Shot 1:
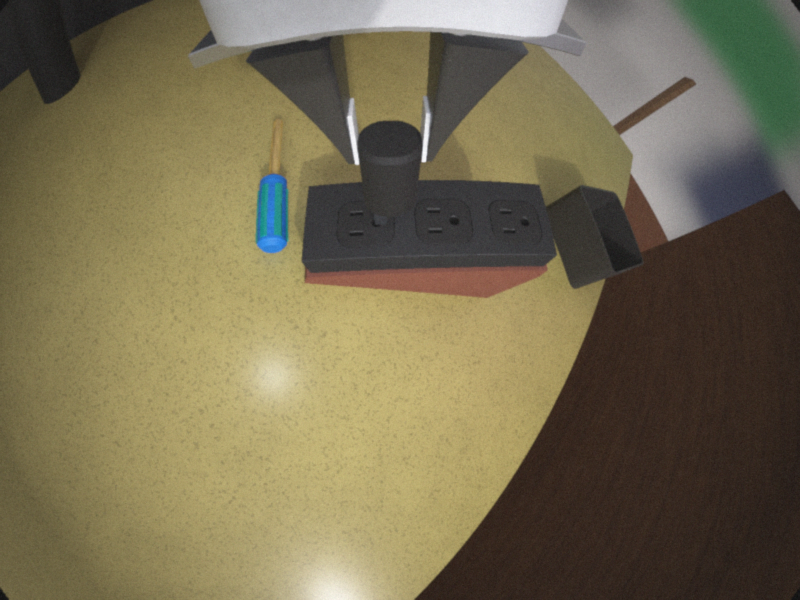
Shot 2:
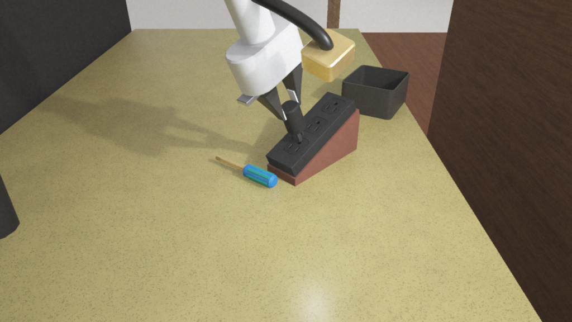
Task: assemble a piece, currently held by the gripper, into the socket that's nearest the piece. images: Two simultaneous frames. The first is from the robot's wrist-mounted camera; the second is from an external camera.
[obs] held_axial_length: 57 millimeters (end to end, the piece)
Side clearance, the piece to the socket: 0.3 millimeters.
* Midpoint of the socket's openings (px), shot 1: [365, 222]
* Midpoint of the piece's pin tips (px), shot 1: [390, 213]
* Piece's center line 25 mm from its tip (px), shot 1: [390, 185]
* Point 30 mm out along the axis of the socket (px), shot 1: [359, 192]
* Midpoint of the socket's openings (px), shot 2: [296, 145]
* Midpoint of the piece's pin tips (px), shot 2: [299, 136]
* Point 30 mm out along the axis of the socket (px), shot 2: [290, 130]
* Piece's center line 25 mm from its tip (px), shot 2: [295, 123]
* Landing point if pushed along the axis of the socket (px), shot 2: [300, 137]
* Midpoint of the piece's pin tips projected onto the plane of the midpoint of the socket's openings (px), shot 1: [390, 215]
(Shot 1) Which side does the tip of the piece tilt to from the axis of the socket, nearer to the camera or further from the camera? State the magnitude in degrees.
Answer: 2 degrees nearer
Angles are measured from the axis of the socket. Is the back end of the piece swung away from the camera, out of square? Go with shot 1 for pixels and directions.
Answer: Yes
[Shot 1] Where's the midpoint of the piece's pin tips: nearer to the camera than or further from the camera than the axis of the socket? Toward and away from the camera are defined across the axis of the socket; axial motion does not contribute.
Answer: Further
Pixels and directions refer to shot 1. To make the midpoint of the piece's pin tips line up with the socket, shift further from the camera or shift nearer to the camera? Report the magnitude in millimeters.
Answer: 2.8 mm nearer
